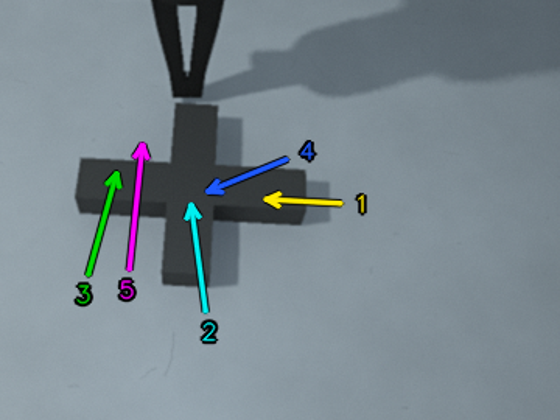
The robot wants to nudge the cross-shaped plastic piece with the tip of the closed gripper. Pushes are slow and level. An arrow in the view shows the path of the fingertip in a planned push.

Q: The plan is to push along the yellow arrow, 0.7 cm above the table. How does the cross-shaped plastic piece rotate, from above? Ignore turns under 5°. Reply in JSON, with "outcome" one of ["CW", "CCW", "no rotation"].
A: {"outcome": "no rotation"}
